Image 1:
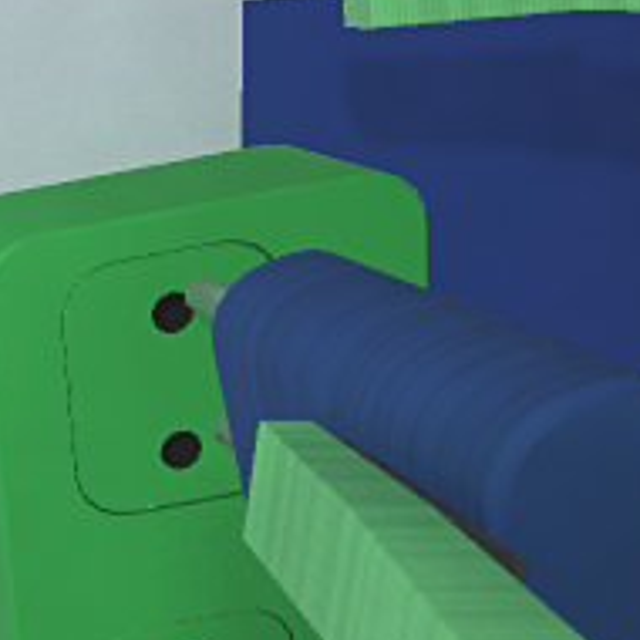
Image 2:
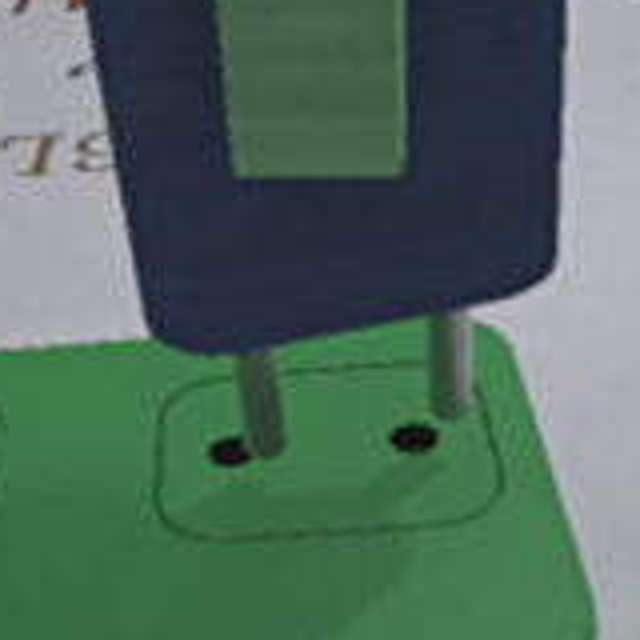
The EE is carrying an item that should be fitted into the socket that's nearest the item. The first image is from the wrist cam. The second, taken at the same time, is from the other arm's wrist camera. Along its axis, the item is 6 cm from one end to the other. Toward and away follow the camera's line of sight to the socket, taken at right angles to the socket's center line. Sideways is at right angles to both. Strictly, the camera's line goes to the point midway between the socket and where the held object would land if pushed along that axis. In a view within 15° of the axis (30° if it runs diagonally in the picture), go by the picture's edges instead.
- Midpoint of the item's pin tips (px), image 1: (214, 361)
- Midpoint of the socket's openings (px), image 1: (177, 382)
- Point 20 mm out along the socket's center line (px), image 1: (255, 440)
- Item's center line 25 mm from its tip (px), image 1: (339, 438)
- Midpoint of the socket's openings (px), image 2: (322, 445)
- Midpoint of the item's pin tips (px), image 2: (358, 429)
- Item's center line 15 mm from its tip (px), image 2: (349, 309)
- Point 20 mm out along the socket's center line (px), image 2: (311, 281)
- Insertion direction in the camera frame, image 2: [0.10, 0.82, 0.56]
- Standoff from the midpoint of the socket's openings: 4.0 mm
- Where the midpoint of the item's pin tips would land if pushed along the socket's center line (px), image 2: (360, 461)
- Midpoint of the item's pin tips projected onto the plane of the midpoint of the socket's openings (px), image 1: (199, 351)
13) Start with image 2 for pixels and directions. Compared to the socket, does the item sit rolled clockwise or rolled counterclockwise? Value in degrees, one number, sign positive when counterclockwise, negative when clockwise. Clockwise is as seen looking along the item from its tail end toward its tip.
+9
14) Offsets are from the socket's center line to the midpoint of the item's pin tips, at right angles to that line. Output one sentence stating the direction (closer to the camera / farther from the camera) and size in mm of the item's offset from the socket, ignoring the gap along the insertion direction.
The item is 3.0 mm closer to the camera.
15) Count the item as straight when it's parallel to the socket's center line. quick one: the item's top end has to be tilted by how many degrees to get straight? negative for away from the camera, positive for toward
-3°
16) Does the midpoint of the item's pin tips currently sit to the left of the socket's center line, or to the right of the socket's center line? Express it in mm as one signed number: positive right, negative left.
+3.8
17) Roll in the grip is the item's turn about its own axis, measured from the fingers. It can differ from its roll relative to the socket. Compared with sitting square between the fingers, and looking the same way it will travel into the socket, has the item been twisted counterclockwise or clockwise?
counterclockwise
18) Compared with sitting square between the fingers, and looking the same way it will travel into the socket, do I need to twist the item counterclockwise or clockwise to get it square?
clockwise
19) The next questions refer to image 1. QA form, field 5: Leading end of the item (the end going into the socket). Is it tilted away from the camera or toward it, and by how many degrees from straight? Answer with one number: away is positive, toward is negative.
-3°
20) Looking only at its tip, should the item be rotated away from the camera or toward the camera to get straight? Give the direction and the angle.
Away from the camera, 3°
